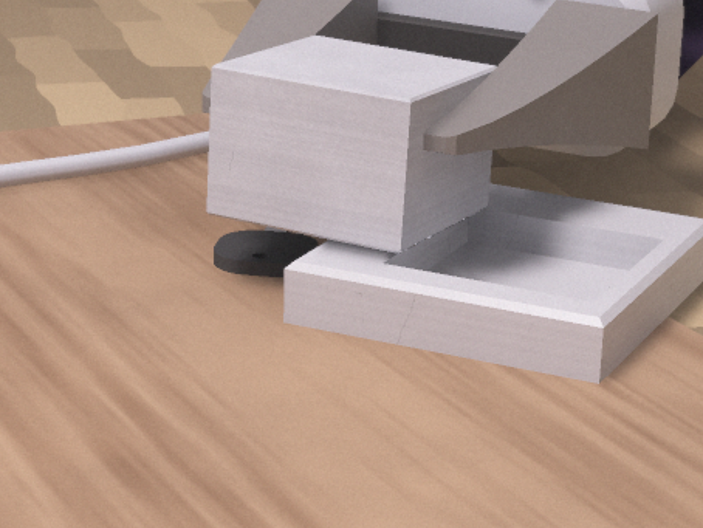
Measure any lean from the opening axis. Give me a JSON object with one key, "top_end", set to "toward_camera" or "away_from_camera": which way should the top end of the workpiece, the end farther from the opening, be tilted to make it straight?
{"top_end": "toward_camera"}

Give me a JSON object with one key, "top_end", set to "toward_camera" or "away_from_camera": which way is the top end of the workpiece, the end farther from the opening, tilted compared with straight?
{"top_end": "away_from_camera"}

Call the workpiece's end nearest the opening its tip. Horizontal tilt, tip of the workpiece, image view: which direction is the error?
Left

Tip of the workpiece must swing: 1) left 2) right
2

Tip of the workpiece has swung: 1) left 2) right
1

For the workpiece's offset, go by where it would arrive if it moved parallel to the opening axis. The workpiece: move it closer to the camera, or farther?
Closer

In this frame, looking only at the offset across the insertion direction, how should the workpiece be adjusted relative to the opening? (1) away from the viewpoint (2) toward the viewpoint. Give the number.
2

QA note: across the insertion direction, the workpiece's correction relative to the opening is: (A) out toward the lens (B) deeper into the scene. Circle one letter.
A

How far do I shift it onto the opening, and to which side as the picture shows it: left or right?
41.1 mm to the right
